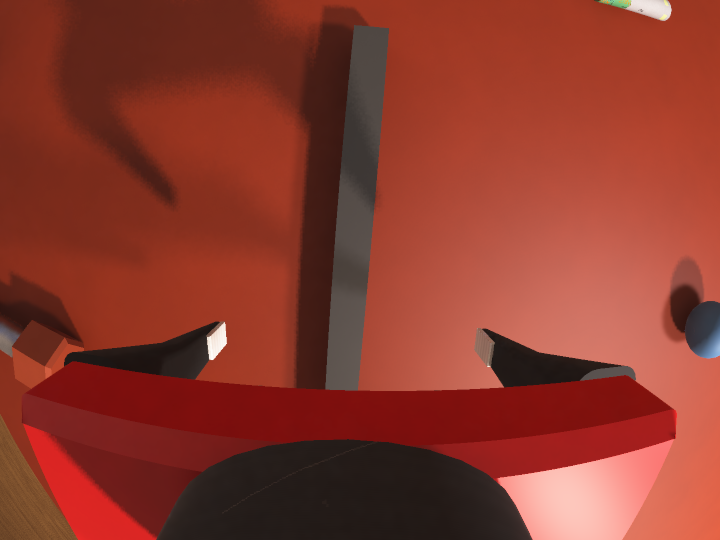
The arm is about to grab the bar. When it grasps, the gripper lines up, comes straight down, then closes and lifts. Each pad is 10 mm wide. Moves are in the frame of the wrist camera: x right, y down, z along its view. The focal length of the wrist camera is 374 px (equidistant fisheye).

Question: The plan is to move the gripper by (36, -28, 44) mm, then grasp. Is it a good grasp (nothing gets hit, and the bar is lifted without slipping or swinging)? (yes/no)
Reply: yes

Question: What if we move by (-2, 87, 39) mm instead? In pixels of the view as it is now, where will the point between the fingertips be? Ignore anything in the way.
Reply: (348, 476)
